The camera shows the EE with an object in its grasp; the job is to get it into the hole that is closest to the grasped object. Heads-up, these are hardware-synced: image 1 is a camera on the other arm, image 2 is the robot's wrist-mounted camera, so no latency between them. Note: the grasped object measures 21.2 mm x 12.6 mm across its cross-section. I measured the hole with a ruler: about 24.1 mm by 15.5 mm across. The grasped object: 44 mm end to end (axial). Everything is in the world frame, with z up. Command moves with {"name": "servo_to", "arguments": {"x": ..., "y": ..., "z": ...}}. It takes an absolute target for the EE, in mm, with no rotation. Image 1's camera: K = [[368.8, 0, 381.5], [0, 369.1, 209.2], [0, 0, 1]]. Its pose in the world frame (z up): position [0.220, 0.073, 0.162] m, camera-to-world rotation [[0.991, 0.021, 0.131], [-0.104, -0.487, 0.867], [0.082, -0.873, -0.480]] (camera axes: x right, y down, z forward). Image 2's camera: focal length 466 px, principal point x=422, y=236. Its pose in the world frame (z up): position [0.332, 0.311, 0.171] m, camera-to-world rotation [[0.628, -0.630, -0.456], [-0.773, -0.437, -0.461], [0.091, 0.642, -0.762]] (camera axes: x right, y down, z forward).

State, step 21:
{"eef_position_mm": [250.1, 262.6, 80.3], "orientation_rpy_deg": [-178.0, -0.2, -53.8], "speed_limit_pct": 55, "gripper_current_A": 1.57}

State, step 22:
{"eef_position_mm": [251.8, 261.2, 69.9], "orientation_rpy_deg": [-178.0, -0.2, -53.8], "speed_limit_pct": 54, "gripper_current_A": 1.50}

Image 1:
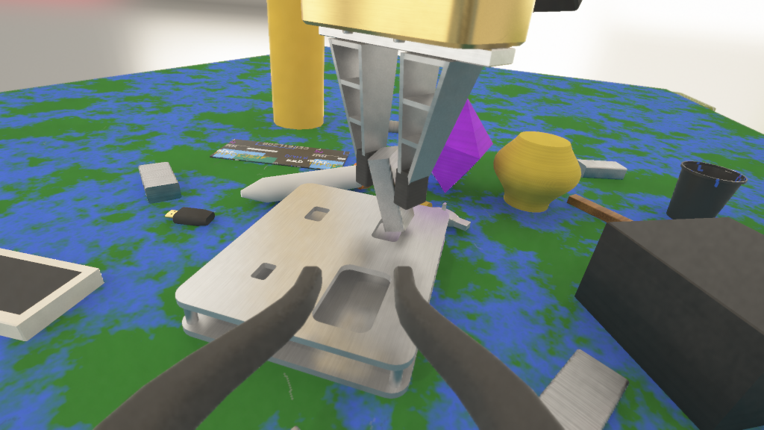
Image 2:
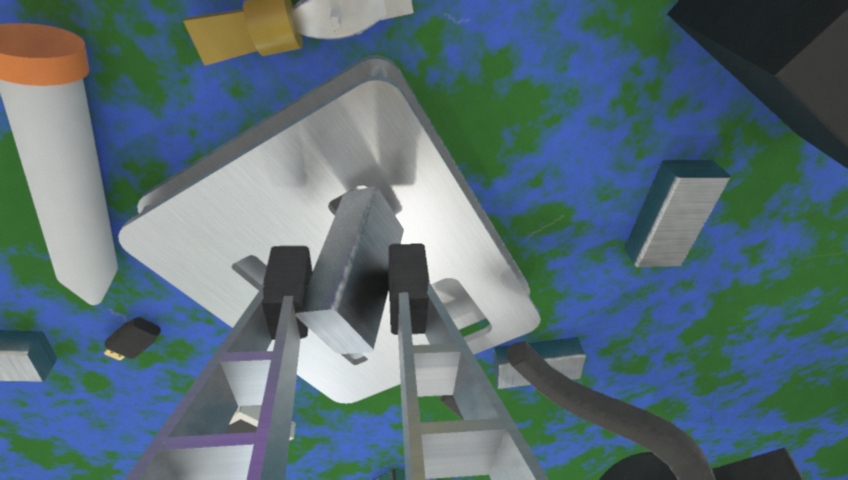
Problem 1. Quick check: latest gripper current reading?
1.50 A

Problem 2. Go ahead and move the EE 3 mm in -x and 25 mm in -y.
{"name": "servo_to", "arguments": {"x": 248.8, "y": 236.2, "z": 69.9}}
